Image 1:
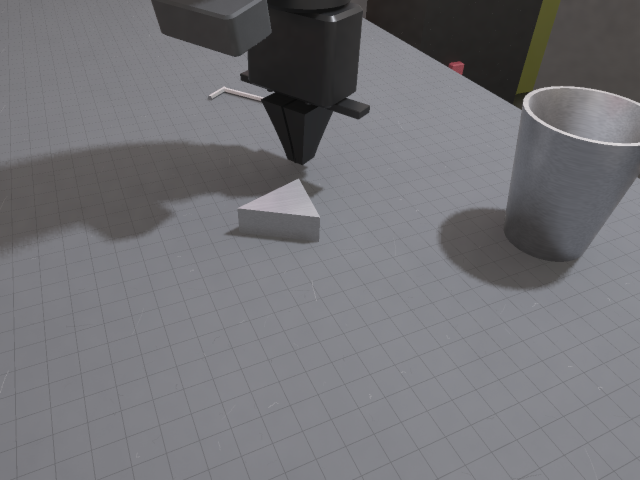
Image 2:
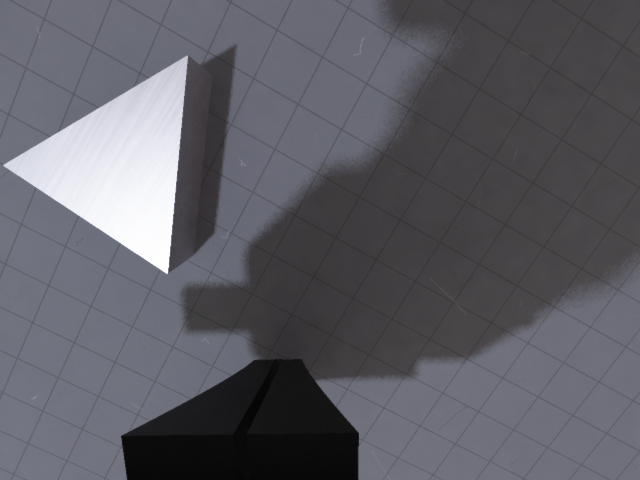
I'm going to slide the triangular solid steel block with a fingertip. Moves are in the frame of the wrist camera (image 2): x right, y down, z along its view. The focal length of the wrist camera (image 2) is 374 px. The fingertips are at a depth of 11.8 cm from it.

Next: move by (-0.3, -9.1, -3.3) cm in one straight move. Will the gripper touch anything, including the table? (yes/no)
no

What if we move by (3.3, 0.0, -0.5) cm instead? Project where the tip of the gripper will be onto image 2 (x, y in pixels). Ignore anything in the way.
(386, 387)

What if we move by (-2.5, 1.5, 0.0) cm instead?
(199, 429)

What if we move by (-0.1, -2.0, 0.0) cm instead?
(275, 319)
